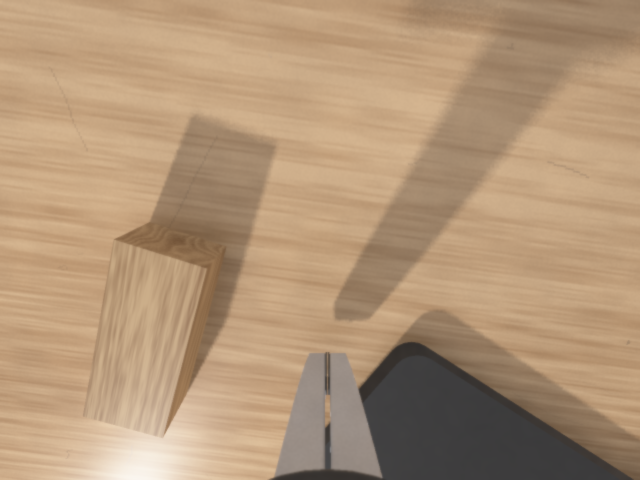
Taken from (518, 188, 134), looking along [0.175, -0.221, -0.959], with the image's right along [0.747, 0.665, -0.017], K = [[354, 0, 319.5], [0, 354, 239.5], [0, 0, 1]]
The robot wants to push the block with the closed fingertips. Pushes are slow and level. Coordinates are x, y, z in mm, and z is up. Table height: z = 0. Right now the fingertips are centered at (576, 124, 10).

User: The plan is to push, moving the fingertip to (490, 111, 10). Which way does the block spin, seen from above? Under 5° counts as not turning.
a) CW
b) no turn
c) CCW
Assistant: c
